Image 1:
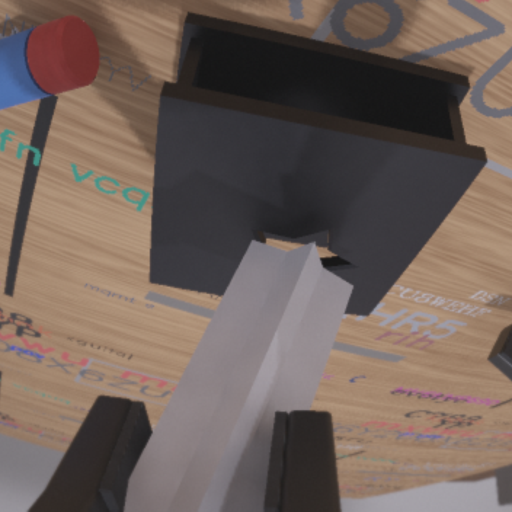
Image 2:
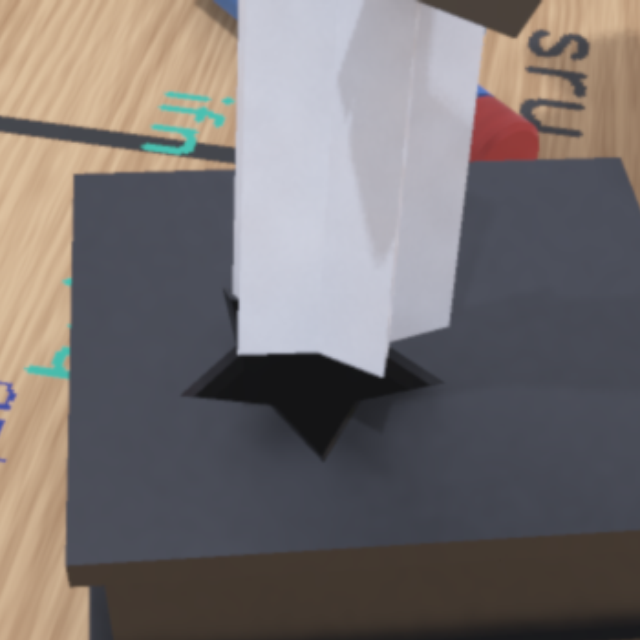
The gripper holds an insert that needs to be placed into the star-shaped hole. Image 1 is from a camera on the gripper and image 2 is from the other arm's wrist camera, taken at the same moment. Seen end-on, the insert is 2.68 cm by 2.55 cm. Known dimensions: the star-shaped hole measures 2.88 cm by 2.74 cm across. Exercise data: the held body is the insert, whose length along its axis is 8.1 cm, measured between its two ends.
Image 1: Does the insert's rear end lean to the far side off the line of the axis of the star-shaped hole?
no

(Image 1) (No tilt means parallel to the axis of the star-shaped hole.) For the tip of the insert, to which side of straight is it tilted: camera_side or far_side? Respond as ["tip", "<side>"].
["tip", "far_side"]

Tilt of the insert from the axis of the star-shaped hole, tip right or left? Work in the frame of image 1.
right

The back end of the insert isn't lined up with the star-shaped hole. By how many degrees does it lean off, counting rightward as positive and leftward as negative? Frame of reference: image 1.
-17°

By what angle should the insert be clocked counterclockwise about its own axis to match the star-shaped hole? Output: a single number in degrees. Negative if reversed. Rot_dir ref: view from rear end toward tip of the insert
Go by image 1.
-17

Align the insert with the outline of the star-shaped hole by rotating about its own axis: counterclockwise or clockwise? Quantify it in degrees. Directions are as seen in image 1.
clockwise, 17°

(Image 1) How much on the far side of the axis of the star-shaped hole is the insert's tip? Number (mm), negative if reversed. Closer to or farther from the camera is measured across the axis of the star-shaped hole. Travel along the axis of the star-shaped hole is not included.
-2

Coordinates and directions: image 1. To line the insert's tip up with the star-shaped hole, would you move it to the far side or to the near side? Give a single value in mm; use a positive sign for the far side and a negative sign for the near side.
2

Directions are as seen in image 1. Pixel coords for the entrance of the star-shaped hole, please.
(296, 258)

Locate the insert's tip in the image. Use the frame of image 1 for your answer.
(298, 272)

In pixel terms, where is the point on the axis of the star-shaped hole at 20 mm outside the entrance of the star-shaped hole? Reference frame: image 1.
(293, 329)

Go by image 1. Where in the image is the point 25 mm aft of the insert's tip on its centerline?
(262, 355)

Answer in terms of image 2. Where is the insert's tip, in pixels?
(331, 324)

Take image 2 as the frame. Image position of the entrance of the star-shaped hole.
(309, 358)

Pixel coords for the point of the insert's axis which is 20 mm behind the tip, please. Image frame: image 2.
(342, 158)

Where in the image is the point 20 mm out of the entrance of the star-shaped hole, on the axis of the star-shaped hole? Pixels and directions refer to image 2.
(314, 228)

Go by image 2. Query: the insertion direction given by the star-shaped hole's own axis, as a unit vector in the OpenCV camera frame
[-0.05, 0.62, 0.79]

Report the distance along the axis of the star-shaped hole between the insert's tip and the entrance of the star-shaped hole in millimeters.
6 mm

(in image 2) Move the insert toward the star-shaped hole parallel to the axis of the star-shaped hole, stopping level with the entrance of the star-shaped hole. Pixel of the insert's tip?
(330, 357)

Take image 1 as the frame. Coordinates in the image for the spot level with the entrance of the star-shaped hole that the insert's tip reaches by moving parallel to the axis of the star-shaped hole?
(299, 253)

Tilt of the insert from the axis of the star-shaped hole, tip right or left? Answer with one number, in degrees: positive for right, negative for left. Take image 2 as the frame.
-1

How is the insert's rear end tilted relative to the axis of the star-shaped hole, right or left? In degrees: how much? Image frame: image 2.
right, 1°
